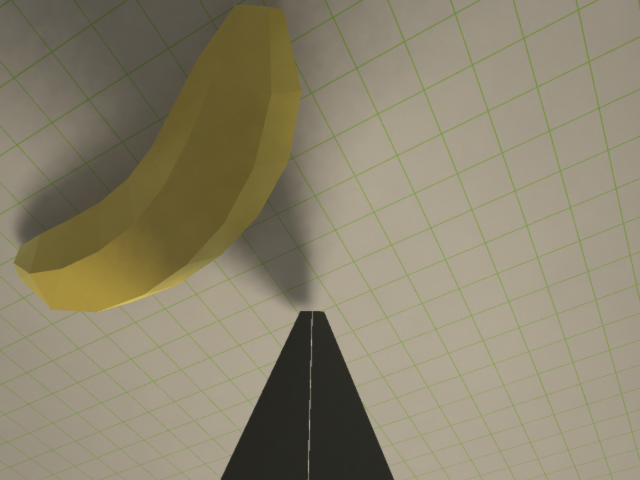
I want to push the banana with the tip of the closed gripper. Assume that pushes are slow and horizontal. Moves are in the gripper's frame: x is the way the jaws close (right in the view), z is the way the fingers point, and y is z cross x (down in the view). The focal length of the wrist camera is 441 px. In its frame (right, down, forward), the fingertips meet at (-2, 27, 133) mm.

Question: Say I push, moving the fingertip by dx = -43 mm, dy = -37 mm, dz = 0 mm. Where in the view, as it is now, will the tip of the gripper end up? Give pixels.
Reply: (148, 218)

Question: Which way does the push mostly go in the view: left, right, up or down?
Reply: left

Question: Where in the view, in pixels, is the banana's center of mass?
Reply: (164, 206)

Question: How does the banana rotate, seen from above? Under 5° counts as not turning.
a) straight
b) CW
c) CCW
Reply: b

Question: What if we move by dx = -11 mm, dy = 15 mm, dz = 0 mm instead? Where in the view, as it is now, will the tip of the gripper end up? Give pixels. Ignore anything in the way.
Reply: (277, 366)

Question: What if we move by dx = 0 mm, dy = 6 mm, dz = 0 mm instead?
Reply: (311, 345)

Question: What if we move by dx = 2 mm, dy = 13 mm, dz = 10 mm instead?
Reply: (318, 339)

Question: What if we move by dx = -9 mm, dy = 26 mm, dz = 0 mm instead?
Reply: (282, 389)

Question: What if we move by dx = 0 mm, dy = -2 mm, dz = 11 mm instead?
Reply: (312, 303)
